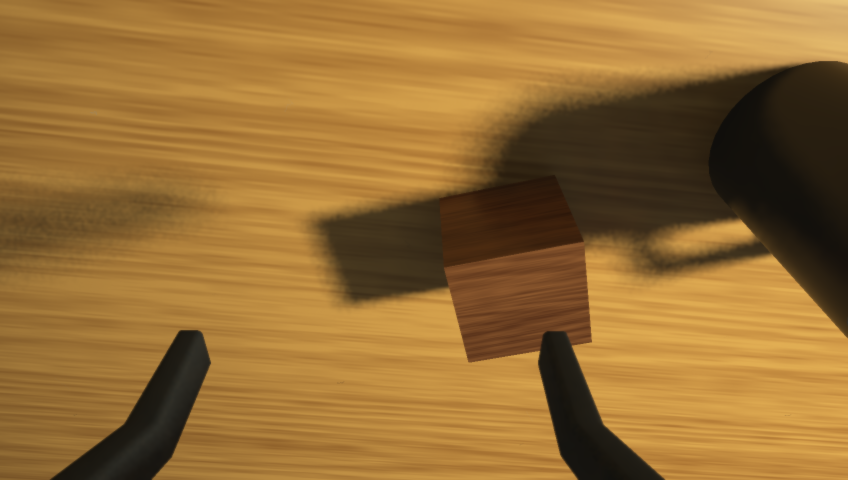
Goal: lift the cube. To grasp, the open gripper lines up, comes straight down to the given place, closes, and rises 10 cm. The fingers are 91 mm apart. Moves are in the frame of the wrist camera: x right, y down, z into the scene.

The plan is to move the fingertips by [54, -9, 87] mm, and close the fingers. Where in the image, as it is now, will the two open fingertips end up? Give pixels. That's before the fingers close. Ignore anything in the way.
[412, 288] and [623, 289]

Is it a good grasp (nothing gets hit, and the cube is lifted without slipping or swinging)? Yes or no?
Yes
